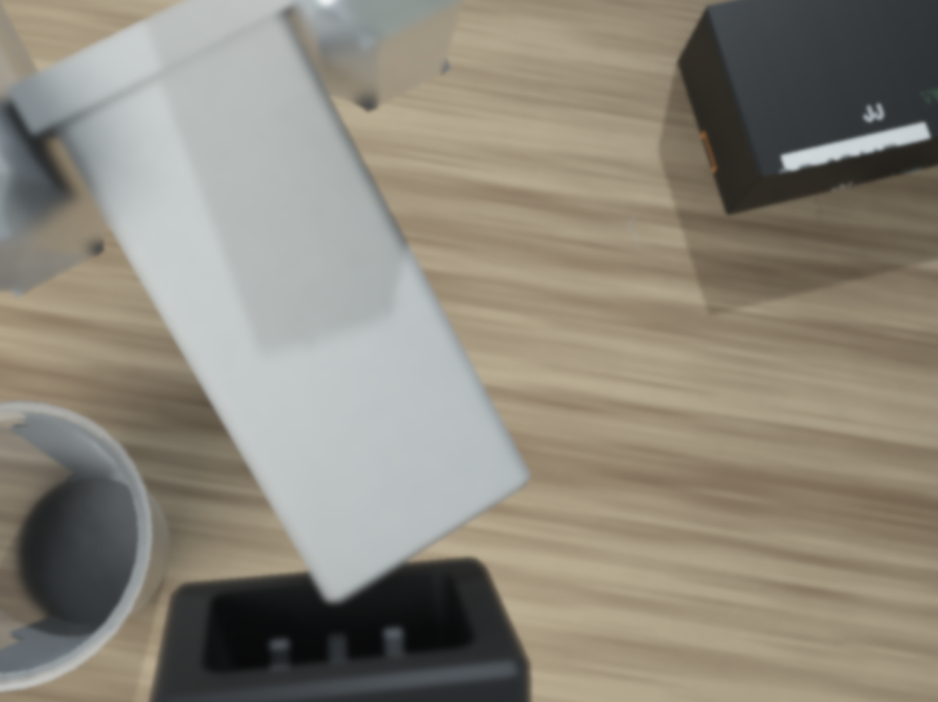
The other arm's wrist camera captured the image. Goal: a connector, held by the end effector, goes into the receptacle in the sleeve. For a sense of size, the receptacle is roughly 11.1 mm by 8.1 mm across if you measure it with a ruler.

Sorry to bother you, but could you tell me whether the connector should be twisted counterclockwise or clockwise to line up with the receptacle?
Clockwise
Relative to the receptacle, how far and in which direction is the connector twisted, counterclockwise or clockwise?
It's twisted 8° counterclockwise.
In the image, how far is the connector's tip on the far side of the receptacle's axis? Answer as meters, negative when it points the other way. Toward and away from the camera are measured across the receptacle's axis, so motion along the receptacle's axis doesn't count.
0.0044
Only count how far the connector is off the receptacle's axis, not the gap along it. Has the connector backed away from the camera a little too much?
Yes
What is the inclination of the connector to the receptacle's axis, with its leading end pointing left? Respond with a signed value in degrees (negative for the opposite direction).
-25
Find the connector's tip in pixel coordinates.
[417, 522]
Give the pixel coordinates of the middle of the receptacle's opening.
[336, 618]
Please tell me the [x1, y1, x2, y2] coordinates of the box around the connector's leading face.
[307, 448, 537, 610]
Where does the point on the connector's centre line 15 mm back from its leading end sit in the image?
[260, 240]
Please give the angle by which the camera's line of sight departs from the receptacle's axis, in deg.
66
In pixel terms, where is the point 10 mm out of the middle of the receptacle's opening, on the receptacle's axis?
[325, 392]
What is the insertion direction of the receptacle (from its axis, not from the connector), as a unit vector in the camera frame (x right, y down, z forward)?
[0.03, 0.99, 0.15]
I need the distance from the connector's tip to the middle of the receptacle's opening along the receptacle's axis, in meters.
0.0025
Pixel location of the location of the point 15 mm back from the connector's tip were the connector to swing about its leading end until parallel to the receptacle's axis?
[404, 201]
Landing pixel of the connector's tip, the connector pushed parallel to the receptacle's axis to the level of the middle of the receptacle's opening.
[419, 573]
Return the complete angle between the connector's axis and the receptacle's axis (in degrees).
25
